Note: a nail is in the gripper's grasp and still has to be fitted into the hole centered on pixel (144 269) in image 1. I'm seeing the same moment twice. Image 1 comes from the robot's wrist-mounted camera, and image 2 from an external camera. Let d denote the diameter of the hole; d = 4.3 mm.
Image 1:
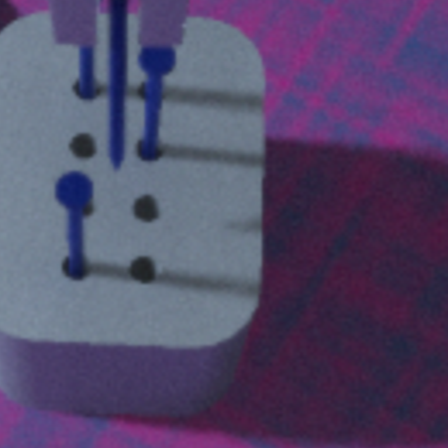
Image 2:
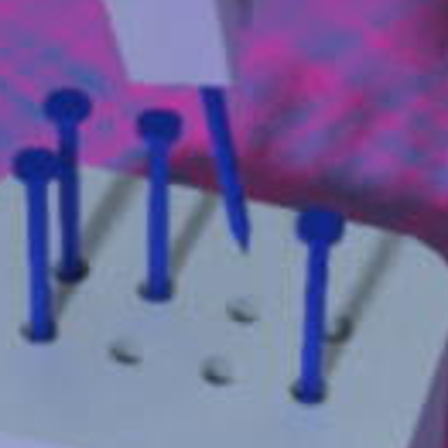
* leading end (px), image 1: (116, 171)
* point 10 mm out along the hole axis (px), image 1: (147, 238)
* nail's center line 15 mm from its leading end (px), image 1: (117, 90)
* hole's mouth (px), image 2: (334, 328)
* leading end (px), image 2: (245, 254)
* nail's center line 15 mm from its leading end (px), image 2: (221, 137)
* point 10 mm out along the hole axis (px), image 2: (339, 257)
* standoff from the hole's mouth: 12.0 mm
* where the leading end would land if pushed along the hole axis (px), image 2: (242, 339)
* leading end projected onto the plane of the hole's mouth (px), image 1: (115, 213)

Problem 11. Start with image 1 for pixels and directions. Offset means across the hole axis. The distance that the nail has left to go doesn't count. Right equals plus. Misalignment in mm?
-4.7 mm

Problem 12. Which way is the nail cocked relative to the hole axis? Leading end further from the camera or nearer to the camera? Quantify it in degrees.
11° nearer

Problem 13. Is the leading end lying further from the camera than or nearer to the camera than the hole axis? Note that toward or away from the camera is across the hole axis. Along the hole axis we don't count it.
further

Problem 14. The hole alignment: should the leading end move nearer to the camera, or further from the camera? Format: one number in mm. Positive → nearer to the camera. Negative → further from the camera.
+8.6

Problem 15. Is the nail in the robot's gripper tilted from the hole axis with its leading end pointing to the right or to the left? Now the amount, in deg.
1° right

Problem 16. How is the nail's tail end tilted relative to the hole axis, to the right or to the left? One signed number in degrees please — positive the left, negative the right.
+1
